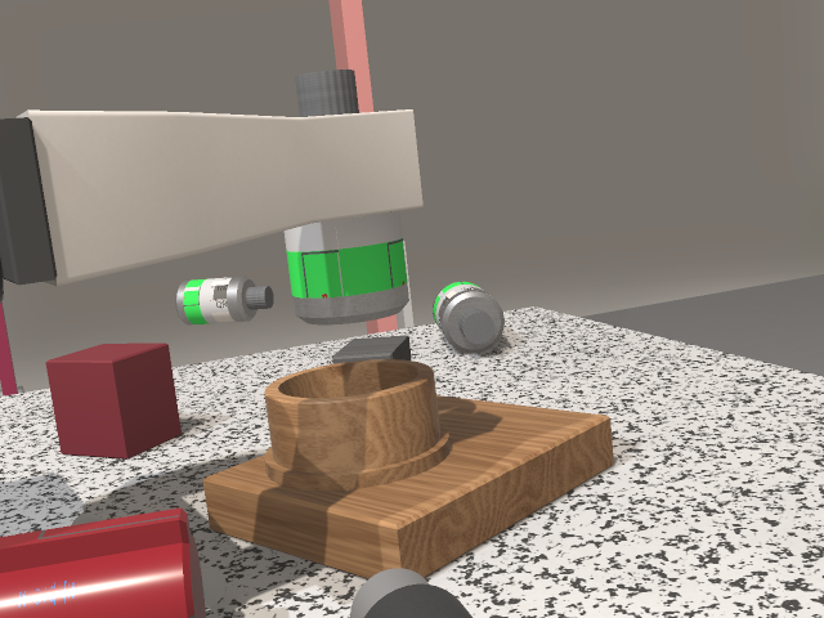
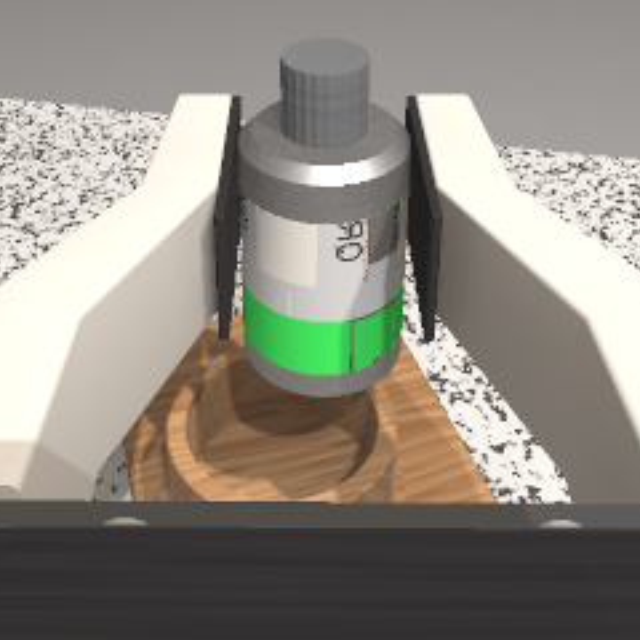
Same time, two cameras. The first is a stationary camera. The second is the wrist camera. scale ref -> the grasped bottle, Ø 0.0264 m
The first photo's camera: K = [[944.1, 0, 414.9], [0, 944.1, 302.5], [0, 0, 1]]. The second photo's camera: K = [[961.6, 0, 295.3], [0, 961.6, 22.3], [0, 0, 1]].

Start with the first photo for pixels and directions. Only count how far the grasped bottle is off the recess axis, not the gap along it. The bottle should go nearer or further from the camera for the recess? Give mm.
Further, 6 mm.

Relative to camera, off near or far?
Near

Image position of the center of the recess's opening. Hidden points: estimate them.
(349, 378)

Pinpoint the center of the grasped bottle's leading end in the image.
(353, 315)

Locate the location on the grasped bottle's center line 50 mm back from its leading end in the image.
(327, 93)

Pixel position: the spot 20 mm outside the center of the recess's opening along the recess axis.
(339, 296)

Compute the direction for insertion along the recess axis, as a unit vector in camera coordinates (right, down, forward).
[0.11, 0.98, 0.15]

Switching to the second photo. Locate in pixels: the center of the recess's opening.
(281, 419)

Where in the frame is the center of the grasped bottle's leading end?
(322, 347)

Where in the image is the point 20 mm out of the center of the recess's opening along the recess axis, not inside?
(280, 328)

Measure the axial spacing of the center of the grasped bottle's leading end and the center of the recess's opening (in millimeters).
16 mm

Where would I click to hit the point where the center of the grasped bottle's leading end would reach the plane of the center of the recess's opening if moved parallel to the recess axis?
(321, 421)

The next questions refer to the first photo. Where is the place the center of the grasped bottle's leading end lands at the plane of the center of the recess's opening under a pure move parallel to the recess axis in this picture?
(361, 383)
